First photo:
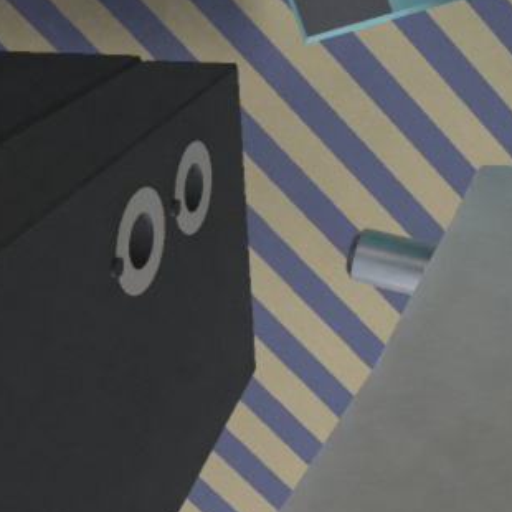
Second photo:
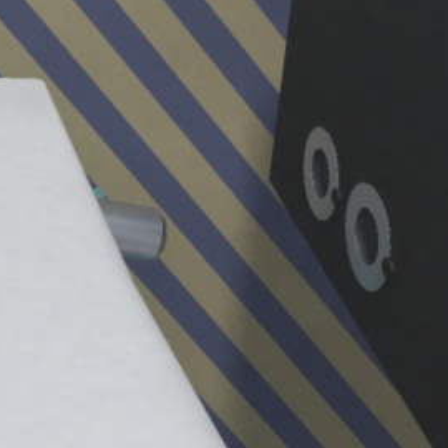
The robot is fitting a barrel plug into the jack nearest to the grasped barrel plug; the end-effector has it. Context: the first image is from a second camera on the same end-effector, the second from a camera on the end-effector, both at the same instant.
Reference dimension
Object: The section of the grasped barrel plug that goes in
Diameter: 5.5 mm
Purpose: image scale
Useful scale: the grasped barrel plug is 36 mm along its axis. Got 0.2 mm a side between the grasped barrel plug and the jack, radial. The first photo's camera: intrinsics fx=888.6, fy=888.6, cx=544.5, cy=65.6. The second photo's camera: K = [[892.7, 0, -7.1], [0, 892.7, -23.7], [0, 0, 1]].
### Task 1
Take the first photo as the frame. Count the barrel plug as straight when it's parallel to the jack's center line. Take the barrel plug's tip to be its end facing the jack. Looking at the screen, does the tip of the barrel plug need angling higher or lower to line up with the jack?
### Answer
Lower
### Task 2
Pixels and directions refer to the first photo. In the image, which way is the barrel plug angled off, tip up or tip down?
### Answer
Tip up
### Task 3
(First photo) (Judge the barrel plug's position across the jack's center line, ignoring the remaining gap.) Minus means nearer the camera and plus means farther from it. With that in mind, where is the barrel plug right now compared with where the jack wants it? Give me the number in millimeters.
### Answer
-1 mm
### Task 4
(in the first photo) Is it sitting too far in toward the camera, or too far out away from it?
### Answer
Too far in toward the camera
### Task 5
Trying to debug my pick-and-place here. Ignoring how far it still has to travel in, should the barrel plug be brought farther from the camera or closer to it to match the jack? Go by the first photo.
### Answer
Farther
